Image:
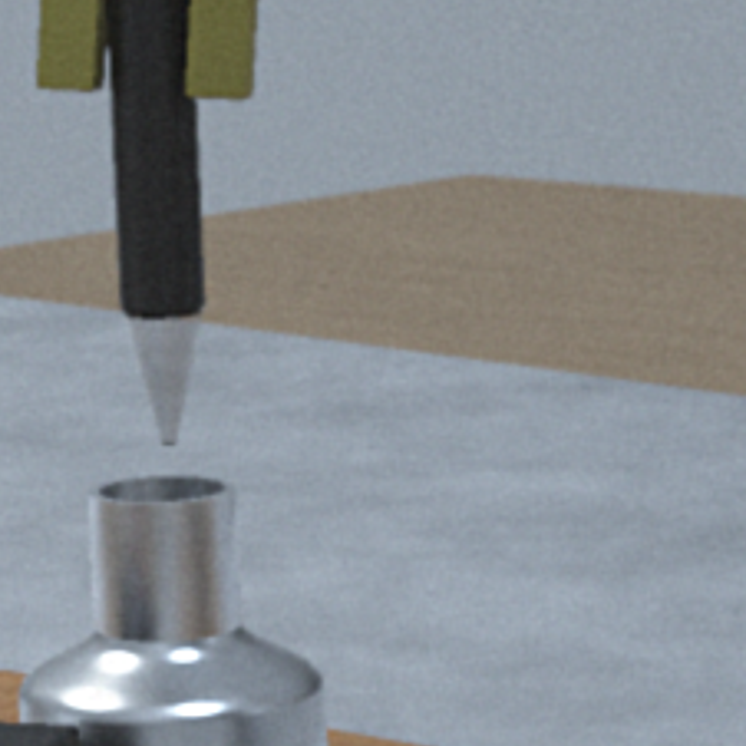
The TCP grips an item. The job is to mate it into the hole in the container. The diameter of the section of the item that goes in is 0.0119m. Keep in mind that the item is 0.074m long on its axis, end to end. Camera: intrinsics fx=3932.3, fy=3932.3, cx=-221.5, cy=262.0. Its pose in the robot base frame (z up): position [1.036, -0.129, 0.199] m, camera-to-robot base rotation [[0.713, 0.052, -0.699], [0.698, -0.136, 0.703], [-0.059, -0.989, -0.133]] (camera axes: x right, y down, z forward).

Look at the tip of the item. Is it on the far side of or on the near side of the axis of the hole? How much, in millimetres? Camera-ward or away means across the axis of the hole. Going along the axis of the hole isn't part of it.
Hard to tell from this view: probably between 2.0 mm to the near side and 9.0 mm to the far side. A closer look or another angle would help.

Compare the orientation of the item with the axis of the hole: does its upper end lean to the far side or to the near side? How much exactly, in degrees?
0.0°

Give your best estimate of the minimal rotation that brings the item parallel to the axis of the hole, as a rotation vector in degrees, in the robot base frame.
[0, 0, 0]

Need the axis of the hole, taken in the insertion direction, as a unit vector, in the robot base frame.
[0.00, 0.00, -1.00]

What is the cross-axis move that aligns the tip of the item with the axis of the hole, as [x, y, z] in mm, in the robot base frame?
[-0.9, -1.1, 0.0]

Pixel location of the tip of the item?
[168, 443]

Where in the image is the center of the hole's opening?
[161, 489]

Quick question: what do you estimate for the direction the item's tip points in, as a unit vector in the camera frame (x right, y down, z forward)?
[0.06, 0.99, 0.13]

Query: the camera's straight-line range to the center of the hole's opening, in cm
60.1 cm

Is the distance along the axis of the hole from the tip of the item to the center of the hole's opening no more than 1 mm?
No

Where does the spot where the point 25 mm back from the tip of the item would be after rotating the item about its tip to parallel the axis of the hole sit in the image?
[161, 280]

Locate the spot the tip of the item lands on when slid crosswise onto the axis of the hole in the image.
[159, 444]

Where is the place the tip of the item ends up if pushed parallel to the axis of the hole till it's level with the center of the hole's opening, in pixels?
[170, 488]
